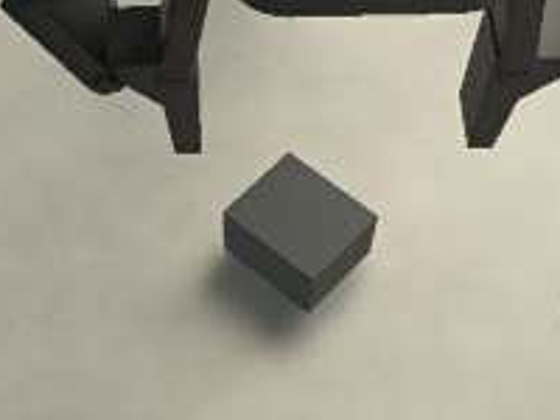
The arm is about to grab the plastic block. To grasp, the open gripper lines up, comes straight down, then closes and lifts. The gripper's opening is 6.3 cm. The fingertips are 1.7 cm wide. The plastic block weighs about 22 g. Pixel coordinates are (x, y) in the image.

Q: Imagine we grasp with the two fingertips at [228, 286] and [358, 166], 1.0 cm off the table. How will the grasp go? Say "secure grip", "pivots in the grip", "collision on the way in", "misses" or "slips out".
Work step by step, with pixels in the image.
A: Way in: clear.
The fingers overlap it by 1.1 cm from their tips.
Width at the pads: 3.1 cm
Once gripped, the pads press on it head-on.
Weight: about 22 g
Center of mass: [298, 232], 0.3 cm horizontally from the middle of where it's gripped
The pads can hold that.
Answer: secure grip
